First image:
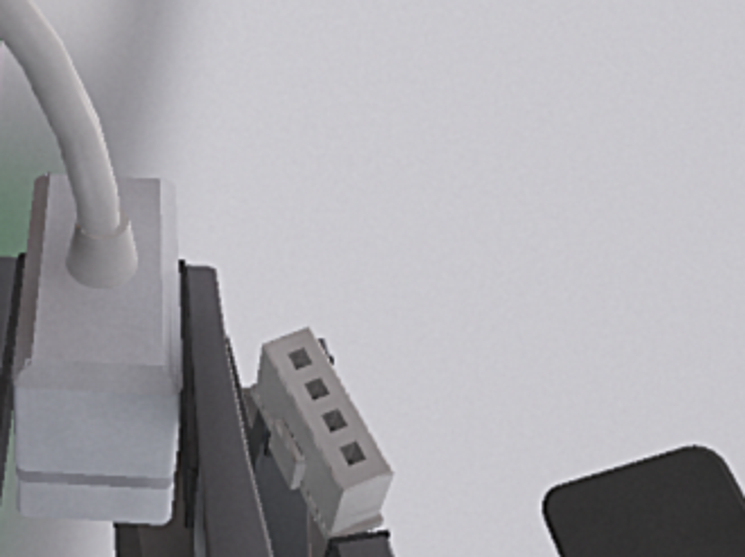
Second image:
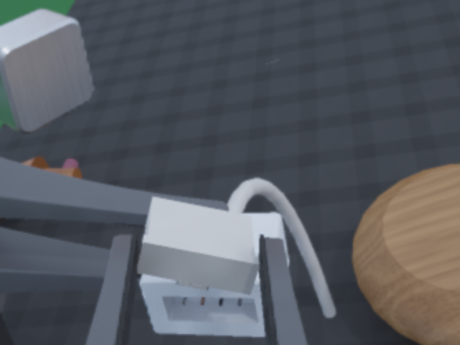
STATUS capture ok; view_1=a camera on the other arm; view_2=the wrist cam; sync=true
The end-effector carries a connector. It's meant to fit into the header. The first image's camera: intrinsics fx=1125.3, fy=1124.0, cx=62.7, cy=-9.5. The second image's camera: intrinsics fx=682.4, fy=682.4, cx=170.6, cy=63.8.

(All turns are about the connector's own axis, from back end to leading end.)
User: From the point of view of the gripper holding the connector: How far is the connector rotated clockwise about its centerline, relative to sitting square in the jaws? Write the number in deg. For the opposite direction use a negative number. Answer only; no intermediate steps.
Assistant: 13
